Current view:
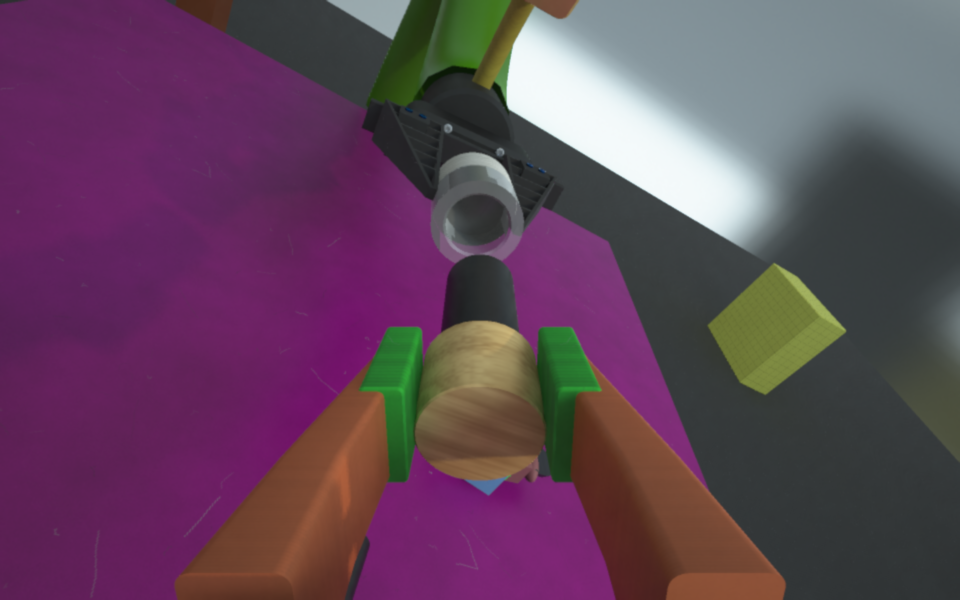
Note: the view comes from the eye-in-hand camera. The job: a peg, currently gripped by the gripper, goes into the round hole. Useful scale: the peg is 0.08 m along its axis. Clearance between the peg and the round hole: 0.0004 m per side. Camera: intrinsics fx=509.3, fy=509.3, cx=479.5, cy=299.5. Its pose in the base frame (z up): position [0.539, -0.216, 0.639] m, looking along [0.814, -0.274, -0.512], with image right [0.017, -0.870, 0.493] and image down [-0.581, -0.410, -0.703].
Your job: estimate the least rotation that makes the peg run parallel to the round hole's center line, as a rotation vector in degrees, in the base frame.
[0, 2, 3]

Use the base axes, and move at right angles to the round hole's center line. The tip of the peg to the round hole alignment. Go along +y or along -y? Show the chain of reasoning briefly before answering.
Move right ≈ 2.5 mm, along [0.10, -0.80, 0.60]
Move to the far side ≈ -13.0 mm, along [-0.07, -0.61, -0.79]
y: 2.5 × -0.8 + -13.0 × -0.61 = 5.9 mm
Final answer: +y

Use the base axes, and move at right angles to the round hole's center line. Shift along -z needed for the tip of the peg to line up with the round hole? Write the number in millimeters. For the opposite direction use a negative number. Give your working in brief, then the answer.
Move right ≈ 2.5 mm, along [0.10, -0.80, 0.60]
Move to the far side ≈ -13.0 mm, along [-0.07, -0.61, -0.79]
z: 2.5 × 0.6 + -13.0 × -0.79 = 11.8 mm
Final answer: -11.8

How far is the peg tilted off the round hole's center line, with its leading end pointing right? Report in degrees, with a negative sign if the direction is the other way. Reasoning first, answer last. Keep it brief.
Leading end at (479,284)
50 mm back along its center line: (479,363)
If it were straight, that would be at (491,363)
The difference has a component of 10.9 px left
At about 3.25 px/mm, that's 10.9 / 3.25 = 3.4 mm
Its tail end leans asin(3.4 / 50) = 4° that way, so its leading end points right
Final answer: 4

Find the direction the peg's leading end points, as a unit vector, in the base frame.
[1.00, -0.03, -0.08]

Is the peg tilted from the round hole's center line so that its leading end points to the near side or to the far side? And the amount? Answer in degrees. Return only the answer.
1° to the far side

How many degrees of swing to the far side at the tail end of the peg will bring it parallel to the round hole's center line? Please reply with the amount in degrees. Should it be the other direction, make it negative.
1

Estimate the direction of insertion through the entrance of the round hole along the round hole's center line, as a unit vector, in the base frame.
[0.99, 0.03, -0.11]

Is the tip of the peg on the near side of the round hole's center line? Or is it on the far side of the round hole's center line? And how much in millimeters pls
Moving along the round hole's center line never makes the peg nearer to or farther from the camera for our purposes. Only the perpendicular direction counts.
13.0 mm to the far side

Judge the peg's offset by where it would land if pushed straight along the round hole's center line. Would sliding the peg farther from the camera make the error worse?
Yes

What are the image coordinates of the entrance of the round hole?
(477,226)

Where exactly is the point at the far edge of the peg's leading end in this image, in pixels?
(484,312)

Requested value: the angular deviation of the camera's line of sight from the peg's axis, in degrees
29

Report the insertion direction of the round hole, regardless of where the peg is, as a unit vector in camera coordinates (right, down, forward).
[-0.07, -0.51, 0.86]

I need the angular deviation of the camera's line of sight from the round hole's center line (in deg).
23

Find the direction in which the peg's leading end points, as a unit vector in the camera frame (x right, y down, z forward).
[0.00, -0.51, 0.86]

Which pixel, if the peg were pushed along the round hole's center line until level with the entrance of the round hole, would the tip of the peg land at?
(475,254)
